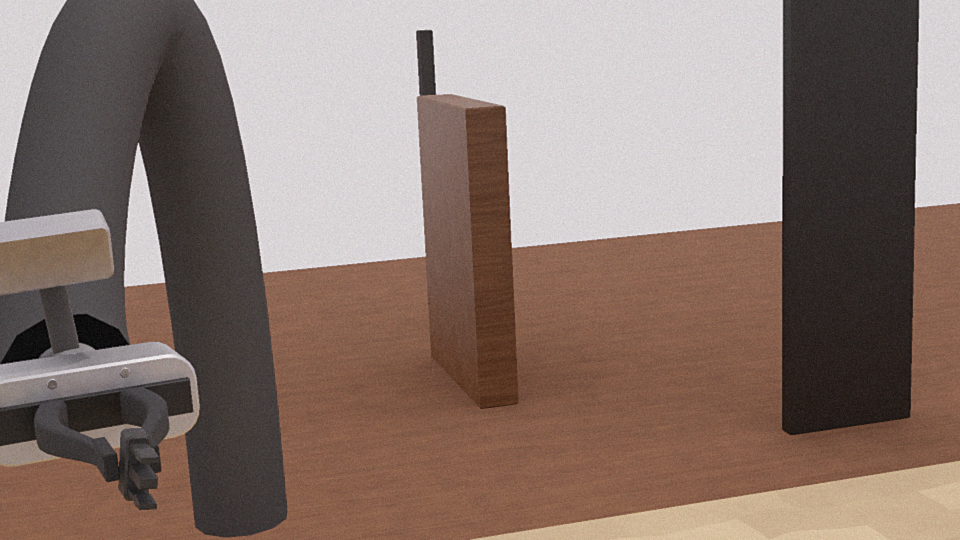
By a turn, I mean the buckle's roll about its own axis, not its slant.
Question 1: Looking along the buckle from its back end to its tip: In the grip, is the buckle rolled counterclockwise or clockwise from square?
Counterclockwise
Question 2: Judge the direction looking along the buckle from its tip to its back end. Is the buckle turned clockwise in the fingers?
Yes
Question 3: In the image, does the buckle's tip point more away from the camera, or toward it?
Toward
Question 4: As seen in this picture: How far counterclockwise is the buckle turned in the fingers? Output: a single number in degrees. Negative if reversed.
-9
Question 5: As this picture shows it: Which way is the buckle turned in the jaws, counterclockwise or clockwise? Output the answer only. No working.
Clockwise
